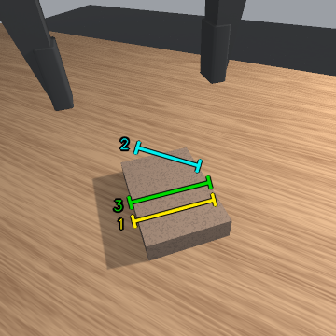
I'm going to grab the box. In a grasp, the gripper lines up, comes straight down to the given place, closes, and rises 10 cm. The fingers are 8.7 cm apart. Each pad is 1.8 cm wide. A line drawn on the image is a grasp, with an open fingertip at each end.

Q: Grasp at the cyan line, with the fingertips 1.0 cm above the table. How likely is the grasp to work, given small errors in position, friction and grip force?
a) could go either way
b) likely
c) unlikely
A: c
